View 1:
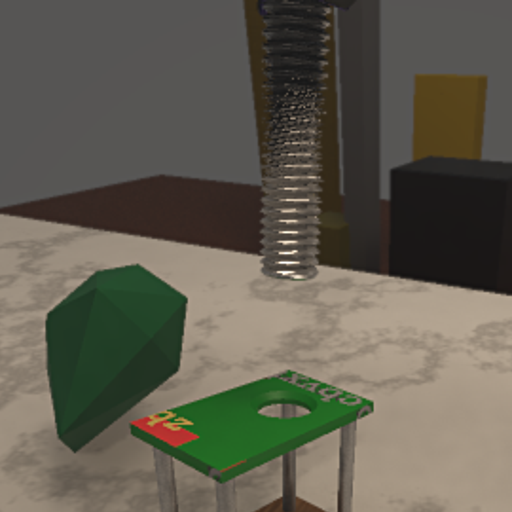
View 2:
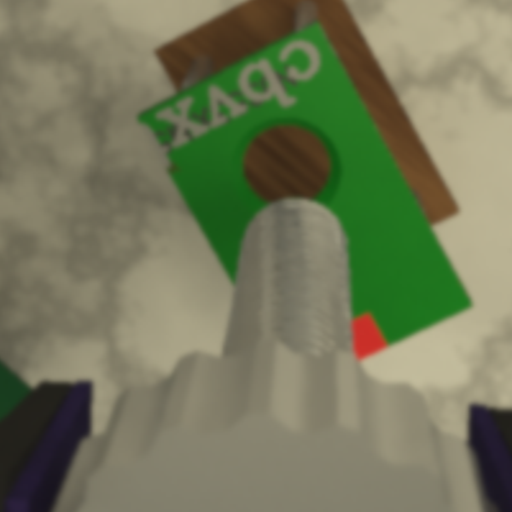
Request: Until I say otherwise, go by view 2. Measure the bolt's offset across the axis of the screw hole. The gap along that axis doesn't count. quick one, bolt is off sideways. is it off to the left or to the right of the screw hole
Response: to the right
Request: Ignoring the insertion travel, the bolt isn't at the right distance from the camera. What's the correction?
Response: Move it farther from the camera.
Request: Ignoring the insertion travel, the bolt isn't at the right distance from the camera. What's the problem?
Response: It's too close to the camera.
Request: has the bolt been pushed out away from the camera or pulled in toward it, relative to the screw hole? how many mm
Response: pulled in toward the camera, 1.1 mm
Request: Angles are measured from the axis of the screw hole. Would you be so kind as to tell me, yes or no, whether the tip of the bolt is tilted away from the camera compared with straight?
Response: Yes
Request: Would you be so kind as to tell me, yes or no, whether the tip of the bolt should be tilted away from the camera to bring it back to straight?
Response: No
